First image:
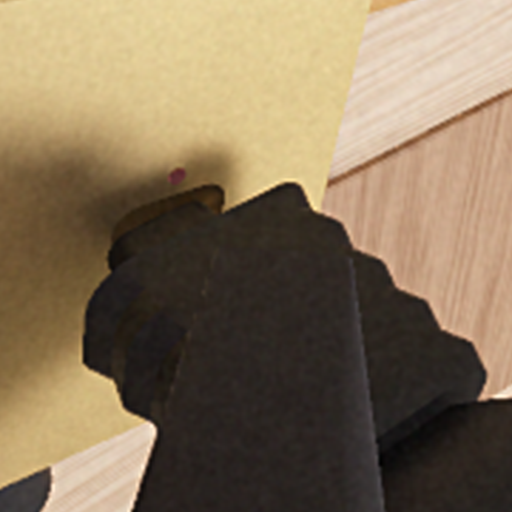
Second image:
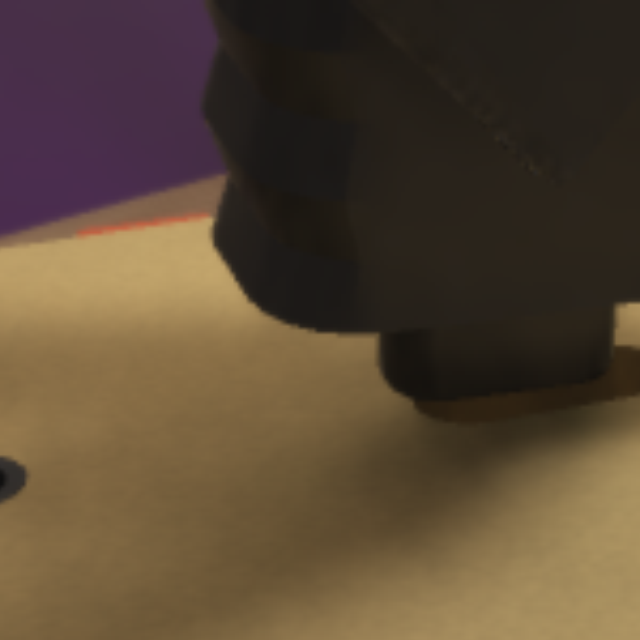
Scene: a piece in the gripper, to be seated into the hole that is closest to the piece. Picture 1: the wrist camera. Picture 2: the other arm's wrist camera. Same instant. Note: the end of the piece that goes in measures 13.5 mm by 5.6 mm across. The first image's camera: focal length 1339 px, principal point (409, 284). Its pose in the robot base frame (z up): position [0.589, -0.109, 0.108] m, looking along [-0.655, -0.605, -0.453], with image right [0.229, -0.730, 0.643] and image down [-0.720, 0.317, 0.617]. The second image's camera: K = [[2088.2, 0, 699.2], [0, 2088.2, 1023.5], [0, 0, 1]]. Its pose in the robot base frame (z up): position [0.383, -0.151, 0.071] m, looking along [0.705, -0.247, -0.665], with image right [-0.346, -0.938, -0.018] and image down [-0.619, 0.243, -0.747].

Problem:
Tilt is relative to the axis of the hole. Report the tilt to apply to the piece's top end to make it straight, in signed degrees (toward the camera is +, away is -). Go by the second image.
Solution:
-2.1°
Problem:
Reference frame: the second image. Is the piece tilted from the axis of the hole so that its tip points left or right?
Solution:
Left
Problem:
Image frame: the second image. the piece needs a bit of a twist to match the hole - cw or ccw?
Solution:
cw
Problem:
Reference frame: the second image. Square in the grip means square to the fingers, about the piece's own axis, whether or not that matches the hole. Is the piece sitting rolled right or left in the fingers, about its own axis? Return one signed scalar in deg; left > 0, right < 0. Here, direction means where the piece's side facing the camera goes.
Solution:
3.6
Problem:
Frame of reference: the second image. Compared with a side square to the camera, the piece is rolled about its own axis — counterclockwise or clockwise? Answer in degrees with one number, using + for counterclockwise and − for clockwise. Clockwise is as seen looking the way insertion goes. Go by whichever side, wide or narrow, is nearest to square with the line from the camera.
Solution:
21.0
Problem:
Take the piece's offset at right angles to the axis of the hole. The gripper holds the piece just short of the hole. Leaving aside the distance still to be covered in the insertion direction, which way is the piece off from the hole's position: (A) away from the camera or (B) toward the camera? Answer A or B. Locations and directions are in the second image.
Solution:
B
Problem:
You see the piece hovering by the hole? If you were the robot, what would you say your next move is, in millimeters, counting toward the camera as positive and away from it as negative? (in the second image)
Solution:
-0.6 mm
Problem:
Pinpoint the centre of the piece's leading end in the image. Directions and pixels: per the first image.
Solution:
(155, 233)
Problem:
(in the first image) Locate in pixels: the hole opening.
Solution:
(169, 220)
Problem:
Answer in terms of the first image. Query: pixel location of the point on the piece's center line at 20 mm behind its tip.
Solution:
(276, 353)
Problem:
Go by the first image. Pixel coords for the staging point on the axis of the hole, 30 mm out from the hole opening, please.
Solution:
(338, 399)
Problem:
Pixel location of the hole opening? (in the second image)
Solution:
(543, 383)
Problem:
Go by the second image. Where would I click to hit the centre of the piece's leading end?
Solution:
(497, 370)
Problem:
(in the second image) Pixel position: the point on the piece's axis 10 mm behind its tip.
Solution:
(500, 191)
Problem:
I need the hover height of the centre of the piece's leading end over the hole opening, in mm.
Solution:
1.2
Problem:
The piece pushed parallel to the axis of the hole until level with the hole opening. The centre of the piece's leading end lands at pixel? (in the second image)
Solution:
(499, 391)
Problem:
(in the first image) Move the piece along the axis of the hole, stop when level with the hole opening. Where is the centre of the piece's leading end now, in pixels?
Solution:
(149, 226)
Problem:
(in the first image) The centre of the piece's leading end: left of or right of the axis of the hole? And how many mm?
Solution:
2.1 mm left
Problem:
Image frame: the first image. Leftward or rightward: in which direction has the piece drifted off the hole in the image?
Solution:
Leftward
